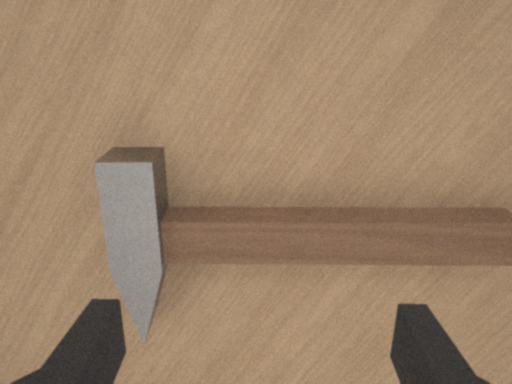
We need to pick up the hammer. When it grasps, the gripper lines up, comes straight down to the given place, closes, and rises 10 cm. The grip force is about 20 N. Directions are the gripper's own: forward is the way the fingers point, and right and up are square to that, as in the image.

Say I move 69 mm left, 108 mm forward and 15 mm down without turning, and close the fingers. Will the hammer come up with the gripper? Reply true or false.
false

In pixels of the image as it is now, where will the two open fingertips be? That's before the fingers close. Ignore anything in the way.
(55, 213) and (199, 215)

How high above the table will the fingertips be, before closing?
35 mm
